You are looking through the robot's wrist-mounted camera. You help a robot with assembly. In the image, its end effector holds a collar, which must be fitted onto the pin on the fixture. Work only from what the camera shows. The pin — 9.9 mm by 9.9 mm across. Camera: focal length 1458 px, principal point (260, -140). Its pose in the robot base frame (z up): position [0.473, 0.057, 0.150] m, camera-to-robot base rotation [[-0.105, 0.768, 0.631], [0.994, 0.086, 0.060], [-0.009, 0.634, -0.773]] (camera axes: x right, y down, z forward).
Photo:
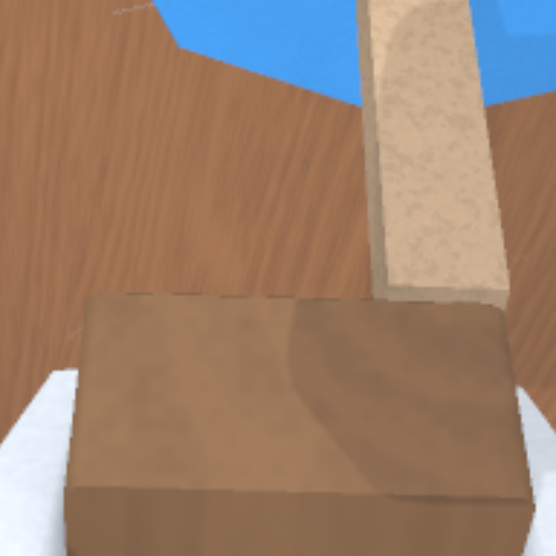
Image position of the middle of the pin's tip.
(441, 322)

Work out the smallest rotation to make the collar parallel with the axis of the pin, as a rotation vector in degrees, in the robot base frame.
[0, 3, 0]

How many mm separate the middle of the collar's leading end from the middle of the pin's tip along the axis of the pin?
12.1 mm

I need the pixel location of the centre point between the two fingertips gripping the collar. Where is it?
(284, 419)

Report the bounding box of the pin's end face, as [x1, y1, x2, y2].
[376, 285, 510, 357]

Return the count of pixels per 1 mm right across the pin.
12.1

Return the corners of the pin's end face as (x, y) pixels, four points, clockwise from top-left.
(388, 285), (510, 289), (492, 357), (376, 353)

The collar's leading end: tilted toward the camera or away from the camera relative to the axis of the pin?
Away

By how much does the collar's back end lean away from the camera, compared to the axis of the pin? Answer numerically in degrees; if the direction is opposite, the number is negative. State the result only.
-3

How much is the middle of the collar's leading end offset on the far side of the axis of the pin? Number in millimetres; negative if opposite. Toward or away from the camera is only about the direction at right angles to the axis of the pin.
-6.9

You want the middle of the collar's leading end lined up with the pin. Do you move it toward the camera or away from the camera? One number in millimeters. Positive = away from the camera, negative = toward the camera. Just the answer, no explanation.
6.9

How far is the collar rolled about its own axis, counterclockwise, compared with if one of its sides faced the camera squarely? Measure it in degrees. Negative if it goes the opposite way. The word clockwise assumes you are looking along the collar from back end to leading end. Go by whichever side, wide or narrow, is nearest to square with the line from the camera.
-4

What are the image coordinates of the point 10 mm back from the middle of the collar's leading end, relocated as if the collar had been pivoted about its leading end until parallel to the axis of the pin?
(285, 552)

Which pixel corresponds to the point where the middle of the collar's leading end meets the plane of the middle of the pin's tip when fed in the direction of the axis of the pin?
(284, 278)

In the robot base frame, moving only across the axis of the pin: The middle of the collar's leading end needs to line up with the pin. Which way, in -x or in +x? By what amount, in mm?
+x, 4.5 mm

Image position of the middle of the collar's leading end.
(284, 417)

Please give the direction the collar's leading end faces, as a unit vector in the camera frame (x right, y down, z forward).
[0.00, -0.59, 0.81]

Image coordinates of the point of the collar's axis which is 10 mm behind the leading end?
(286, 548)

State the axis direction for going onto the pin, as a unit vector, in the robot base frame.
[0.00, 0.00, -1.00]
